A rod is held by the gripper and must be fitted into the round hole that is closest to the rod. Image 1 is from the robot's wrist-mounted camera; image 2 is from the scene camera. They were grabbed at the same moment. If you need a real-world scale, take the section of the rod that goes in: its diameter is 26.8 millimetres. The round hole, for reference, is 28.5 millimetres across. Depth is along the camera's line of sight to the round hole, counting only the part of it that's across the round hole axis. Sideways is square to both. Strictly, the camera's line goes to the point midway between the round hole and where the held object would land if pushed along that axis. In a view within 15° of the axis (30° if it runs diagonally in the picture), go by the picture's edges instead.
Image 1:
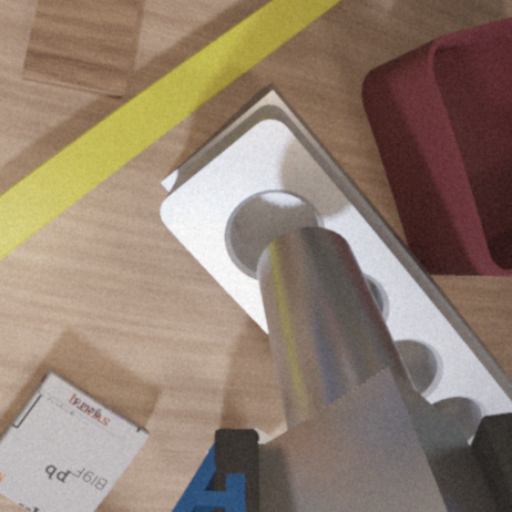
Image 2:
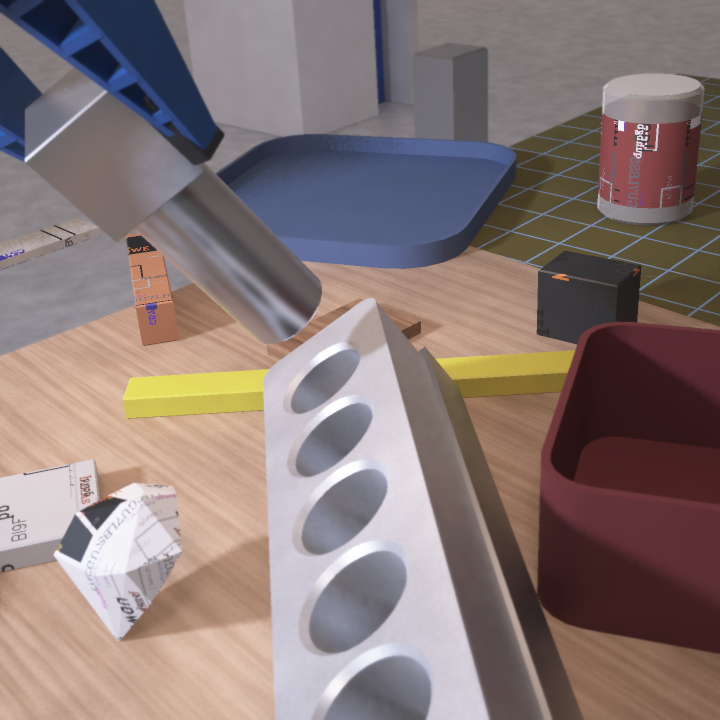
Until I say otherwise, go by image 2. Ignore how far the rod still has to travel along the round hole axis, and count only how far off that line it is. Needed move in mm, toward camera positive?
-5.1 mm
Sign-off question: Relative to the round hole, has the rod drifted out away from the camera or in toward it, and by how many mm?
In toward the camera, 5.1 mm
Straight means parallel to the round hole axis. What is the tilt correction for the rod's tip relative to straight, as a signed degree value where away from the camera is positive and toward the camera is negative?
-12°
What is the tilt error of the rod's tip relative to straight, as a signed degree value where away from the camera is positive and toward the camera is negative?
+12°
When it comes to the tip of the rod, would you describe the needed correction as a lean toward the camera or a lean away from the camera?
Toward
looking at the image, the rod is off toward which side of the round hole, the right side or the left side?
the right side
